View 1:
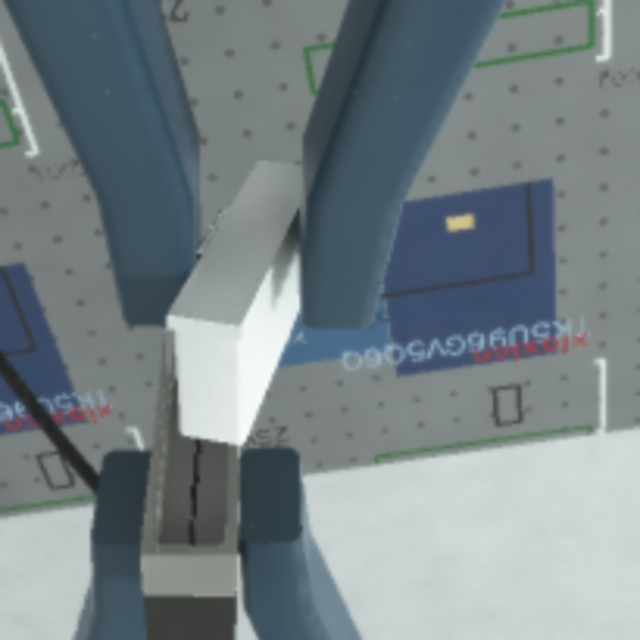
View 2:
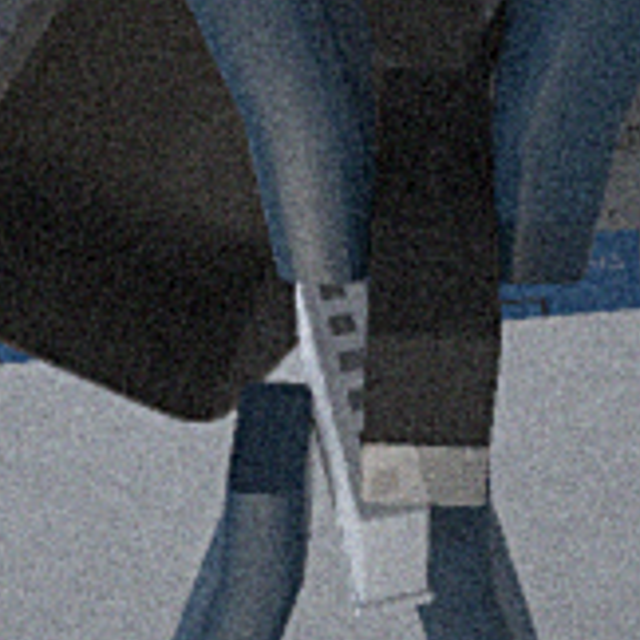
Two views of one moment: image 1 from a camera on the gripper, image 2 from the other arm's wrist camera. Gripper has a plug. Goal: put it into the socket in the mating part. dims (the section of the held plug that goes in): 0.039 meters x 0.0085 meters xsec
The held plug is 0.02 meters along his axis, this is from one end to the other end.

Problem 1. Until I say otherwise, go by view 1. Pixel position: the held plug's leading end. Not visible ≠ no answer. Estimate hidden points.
[252, 350]

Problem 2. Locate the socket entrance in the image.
[196, 431]

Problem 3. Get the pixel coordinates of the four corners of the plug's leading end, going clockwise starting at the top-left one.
[259, 272], [311, 280], [243, 447], [178, 435]

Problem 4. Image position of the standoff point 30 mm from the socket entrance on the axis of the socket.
[192, 268]

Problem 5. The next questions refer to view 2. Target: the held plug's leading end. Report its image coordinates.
[357, 379]

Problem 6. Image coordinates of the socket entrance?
[424, 350]

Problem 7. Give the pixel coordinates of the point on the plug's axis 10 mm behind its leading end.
[358, 428]

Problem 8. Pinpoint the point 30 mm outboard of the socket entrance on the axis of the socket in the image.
[414, 514]

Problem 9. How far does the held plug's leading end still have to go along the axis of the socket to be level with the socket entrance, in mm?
11 mm

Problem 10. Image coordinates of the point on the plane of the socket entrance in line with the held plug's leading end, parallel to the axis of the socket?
[358, 313]

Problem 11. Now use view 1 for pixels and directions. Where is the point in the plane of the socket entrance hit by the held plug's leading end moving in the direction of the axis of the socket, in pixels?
[250, 405]

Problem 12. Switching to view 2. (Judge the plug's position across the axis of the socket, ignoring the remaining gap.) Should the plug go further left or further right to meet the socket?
right

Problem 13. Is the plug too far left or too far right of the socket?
left

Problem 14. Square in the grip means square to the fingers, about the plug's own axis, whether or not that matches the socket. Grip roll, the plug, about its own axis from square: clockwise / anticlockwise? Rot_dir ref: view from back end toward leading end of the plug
Clockwise

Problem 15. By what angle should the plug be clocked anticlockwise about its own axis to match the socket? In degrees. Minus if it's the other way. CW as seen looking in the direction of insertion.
+15

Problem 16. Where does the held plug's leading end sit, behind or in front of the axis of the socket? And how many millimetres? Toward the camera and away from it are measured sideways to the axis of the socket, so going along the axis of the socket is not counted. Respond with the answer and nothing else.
Behind, 5 mm

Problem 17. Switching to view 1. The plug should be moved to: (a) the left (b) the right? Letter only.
a

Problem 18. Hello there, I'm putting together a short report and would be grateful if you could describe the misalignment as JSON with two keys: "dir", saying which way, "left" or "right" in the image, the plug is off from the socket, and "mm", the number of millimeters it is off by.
{"dir": "right", "mm": 8}
